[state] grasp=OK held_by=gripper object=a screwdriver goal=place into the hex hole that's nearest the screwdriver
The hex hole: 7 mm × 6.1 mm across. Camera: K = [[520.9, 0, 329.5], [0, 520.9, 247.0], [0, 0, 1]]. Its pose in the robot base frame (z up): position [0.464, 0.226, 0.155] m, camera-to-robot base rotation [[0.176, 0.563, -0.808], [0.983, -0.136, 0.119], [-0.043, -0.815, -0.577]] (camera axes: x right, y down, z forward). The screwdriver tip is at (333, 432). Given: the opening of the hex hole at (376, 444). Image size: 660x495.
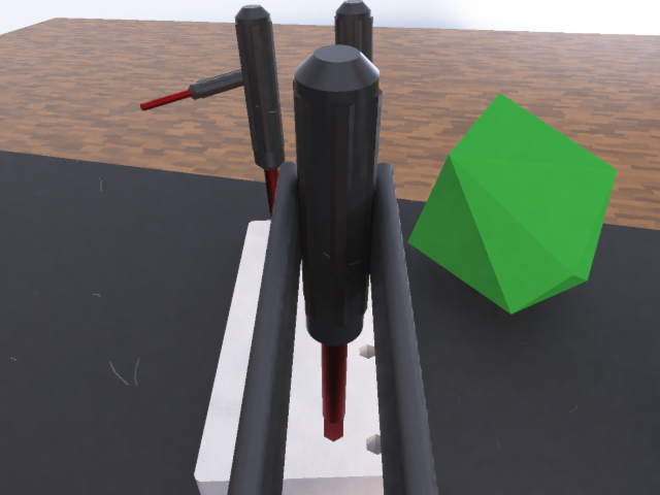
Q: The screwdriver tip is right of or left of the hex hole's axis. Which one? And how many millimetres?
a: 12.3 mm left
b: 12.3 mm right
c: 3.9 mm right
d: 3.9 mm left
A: a
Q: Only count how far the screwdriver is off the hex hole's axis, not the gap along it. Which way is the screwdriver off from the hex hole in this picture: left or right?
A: left
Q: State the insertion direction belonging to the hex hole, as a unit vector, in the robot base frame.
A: [0.00, 0.00, -1.00]
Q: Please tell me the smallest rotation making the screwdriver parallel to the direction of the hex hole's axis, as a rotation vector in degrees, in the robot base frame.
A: [1, -6, 0]
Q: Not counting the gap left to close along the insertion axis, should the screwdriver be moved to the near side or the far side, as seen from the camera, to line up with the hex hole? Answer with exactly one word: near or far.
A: far
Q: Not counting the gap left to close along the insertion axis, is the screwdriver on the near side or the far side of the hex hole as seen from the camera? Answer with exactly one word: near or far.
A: near
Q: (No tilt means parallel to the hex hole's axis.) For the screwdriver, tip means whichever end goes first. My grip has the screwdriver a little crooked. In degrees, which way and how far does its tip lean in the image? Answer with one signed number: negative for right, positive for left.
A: 2.6°
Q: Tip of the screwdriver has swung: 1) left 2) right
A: 1
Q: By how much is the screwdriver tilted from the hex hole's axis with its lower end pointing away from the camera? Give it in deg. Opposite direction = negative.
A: 5.8
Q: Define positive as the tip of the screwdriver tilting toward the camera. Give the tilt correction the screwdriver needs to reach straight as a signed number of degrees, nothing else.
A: 5.8
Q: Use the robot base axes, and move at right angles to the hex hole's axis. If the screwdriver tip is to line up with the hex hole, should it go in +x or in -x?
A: +x
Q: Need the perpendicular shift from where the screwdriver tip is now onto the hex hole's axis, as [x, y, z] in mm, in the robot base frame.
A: [0.8, 12.4, 0.0]
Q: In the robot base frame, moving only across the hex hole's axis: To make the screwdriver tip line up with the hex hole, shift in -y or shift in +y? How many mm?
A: 12.4 mm +y
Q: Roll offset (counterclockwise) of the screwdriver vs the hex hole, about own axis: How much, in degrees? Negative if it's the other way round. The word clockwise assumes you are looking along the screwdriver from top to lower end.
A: -1.5
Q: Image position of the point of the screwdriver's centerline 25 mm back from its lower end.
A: (334, 380)
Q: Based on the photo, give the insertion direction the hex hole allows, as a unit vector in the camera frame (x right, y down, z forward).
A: [0.04, 0.82, 0.58]
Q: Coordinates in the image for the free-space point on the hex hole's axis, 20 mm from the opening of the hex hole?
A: (377, 399)
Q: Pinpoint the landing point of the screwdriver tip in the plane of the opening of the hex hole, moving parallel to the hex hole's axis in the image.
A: (334, 449)
